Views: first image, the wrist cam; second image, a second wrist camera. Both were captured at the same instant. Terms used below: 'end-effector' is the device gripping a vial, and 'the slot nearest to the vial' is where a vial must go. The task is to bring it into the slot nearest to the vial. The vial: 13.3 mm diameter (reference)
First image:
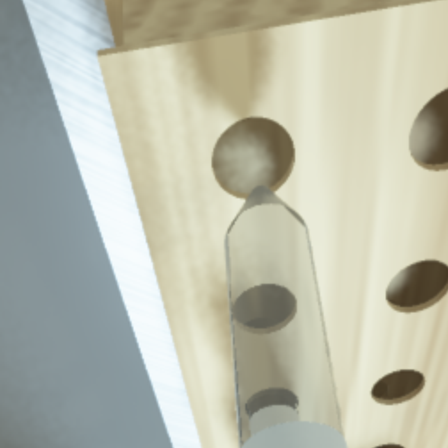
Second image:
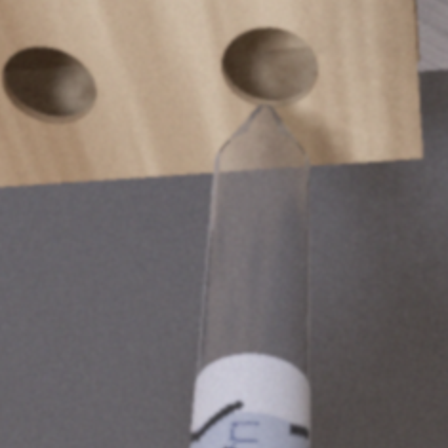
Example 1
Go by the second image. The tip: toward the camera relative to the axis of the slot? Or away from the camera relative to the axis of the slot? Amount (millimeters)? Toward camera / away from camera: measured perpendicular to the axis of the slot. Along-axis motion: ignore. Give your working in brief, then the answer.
The second image: tip at x=264, y=113, slot at x=269, y=68
The first image: tip at x=260, y=194, slot at x=253, y=160
Let g be the gap along the axis, d the offset away from the second image's camera, and s the offset to the right in the second image
s ≈ 0.0 mm
In the second image it looks 6.3 mm out along the axis: 0.59 g + 0.8 d = 6.3
In the first image it looks 5.0 mm out along the axis: 0.54 g - 0.8 d - 0.28 s = 5.0
Solving: g = 10.0 mm, d = 0.5 mm
Answer: away, 0.5 mm
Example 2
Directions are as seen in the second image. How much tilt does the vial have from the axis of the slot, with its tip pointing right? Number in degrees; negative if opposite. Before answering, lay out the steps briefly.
Tip at x=264, y=113
50 mm back along its center line: x=252, y=384
If it were straight, that would be at x=236, y=383
The difference has a component of 16.5 px right
At about 8.55 px/mm, that's 16.5 / 8.55 = 1.9 mm
Its back end leans asin(1.9 / 50) = 2° that way, so its tip points left
Answer: -2
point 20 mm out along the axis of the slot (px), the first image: x=267, y=237
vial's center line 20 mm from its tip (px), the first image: x=271, y=279
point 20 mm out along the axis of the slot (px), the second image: x=260, y=156
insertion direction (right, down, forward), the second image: [0.05, -0.78, 0.63]
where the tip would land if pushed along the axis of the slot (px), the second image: x=269, y=71
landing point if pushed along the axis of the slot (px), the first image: x=253, y=158
